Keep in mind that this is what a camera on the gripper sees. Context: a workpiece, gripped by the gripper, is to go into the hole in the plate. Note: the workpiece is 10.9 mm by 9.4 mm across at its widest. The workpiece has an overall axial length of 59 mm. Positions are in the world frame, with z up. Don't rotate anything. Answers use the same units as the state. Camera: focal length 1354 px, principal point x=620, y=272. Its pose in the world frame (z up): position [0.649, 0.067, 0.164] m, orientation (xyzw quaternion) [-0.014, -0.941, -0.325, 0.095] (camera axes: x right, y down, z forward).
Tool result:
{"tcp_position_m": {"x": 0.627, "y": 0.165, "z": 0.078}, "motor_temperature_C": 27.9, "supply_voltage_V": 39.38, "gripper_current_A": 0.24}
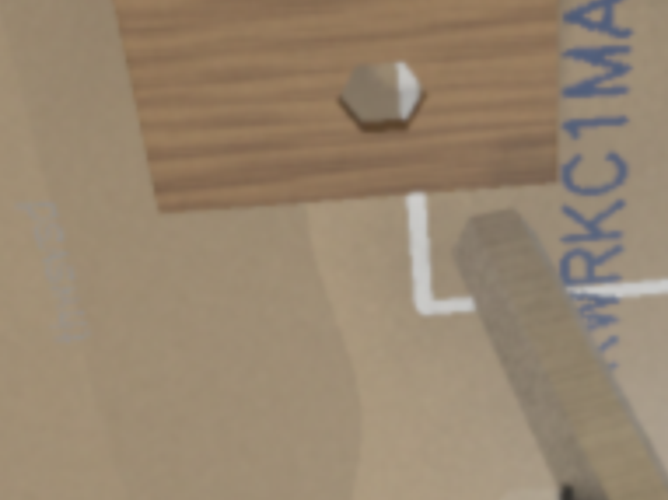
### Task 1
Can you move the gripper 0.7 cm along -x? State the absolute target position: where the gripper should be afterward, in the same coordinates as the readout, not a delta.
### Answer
{"x": 0.620, "y": 0.165, "z": 0.078}
